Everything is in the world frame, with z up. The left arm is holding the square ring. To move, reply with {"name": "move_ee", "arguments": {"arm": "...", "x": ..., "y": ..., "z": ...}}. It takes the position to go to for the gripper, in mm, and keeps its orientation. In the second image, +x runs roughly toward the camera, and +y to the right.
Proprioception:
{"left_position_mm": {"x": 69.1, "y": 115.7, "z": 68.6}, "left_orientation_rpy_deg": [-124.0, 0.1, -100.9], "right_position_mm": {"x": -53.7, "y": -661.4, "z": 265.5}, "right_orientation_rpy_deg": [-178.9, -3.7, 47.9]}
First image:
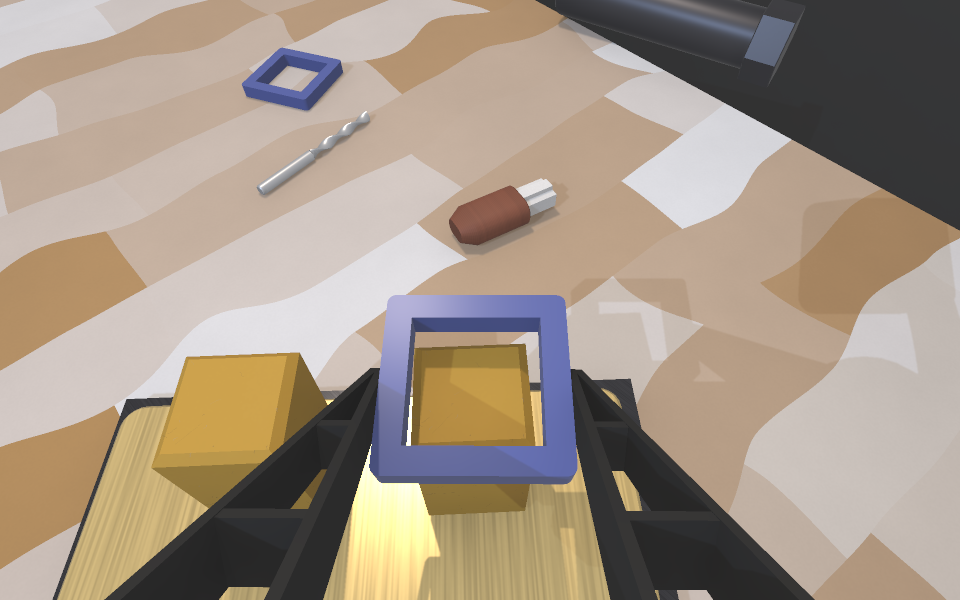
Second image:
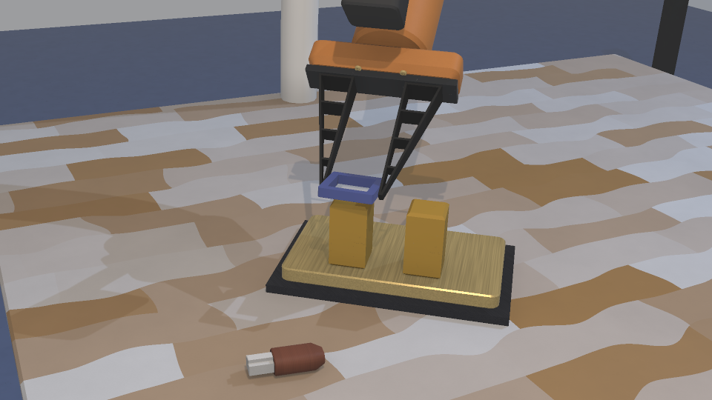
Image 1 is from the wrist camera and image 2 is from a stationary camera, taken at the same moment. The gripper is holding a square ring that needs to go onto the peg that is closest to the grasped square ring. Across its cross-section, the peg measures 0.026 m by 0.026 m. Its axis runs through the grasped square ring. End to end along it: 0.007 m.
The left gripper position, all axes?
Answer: {"x": 69.1, "y": 115.7, "z": 68.6}
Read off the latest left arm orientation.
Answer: [-124.0, 0.1, -100.9]
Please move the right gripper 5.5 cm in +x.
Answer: {"name": "move_ee", "arguments": {"arm": "right", "x": 1.3, "y": -661.4, "z": 265.5}}
